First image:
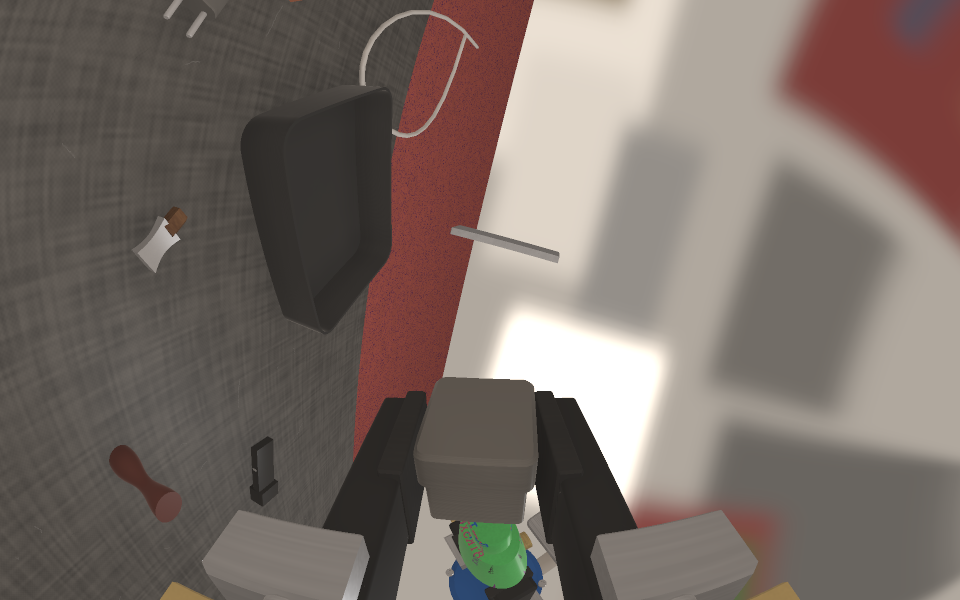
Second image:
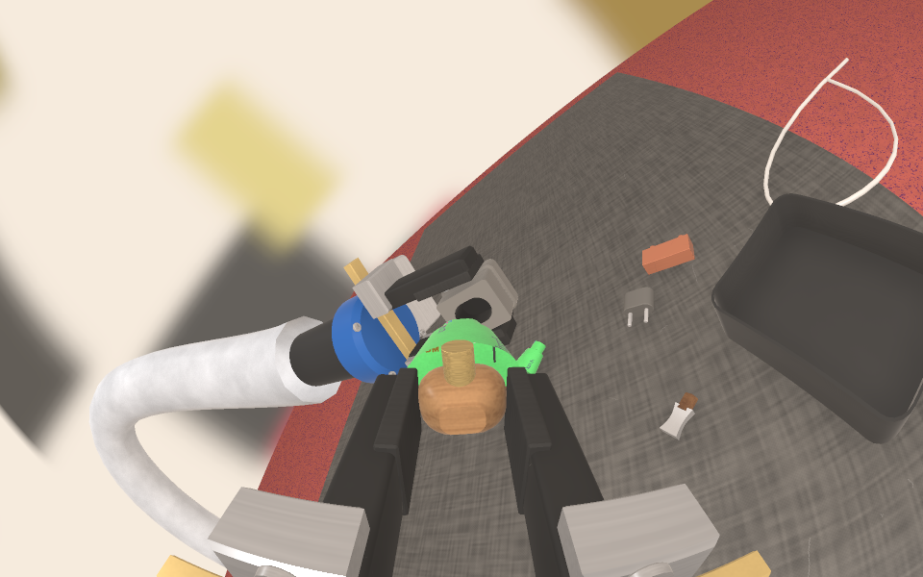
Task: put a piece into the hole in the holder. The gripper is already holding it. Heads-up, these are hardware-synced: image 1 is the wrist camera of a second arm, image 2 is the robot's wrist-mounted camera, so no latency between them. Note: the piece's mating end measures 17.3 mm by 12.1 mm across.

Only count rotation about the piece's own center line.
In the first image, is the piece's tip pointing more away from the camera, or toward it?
Toward
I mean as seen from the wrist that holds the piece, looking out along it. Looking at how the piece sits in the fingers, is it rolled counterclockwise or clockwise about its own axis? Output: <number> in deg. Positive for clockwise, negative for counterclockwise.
-4
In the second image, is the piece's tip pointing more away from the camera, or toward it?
Away
